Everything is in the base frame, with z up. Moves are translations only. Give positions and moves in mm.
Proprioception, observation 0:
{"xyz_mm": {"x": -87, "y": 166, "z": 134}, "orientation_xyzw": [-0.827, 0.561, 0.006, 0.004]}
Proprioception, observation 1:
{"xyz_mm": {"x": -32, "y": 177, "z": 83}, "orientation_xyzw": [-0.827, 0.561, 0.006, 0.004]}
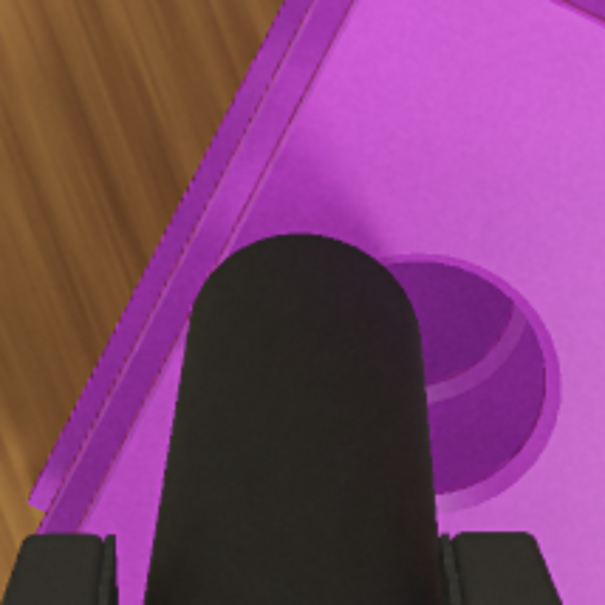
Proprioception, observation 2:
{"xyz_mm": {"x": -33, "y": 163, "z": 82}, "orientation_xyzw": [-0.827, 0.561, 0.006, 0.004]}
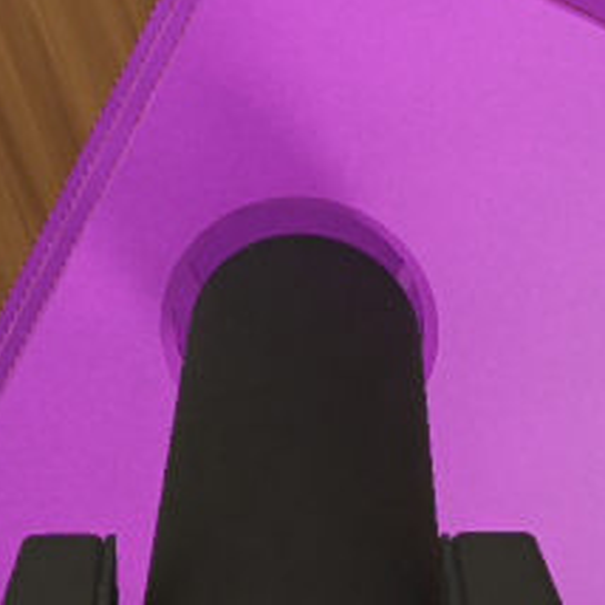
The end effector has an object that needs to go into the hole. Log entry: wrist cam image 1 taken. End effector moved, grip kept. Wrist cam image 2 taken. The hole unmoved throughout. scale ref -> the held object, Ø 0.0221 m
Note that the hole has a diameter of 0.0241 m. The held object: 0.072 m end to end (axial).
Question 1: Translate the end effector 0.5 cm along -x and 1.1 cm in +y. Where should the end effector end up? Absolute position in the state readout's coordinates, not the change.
{"x": -38, "y": 174, "z": 82}
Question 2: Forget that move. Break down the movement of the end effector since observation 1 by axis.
{"x": -1, "y": -14, "z": -1}
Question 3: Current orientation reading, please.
[-0.827, 0.561, 0.006, 0.004]
